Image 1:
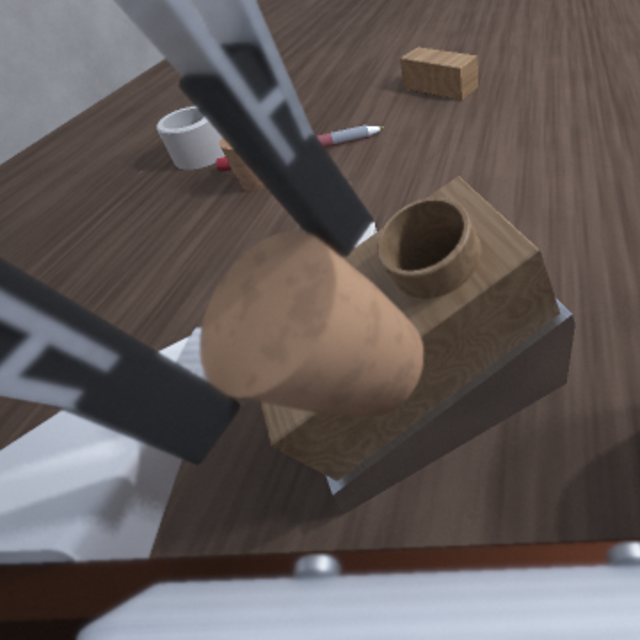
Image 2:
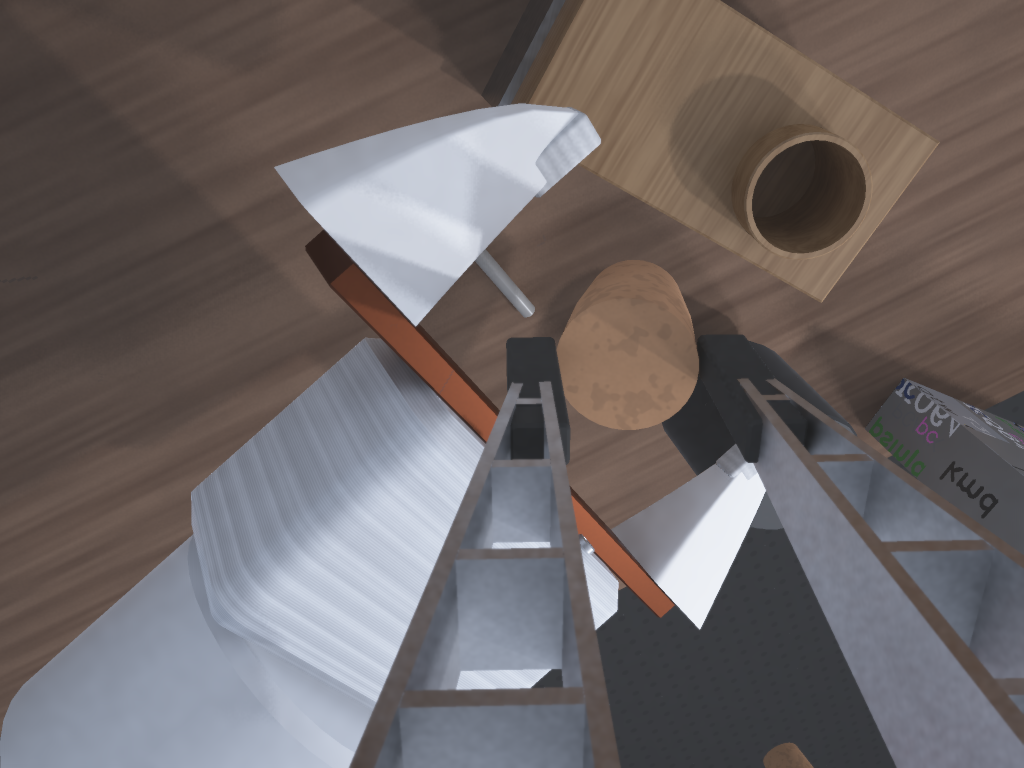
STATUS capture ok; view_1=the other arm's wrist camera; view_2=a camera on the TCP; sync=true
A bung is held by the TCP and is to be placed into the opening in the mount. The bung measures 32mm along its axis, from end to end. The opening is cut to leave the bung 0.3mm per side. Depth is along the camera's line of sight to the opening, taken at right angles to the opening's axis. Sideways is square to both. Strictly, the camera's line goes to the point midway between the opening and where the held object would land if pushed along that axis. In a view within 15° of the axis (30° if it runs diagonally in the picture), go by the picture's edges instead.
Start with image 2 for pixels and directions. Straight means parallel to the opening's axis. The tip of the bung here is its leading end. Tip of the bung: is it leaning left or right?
Right.
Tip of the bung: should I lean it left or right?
Left.
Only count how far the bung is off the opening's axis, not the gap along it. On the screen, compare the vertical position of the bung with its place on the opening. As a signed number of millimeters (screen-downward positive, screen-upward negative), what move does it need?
-19.2 mm
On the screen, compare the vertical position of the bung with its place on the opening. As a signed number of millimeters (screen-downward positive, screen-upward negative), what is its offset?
+19.2 mm
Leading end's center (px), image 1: (378, 362)
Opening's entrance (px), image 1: (421, 233)
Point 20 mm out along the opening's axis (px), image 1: (392, 183)
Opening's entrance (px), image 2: (808, 198)
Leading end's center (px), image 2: (633, 306)
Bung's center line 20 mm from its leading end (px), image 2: (629, 341)
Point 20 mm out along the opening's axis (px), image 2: (843, 222)
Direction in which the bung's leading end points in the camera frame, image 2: [0.17, -0.41, 0.90]
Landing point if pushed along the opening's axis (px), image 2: (624, 285)
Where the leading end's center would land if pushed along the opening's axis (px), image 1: (404, 388)
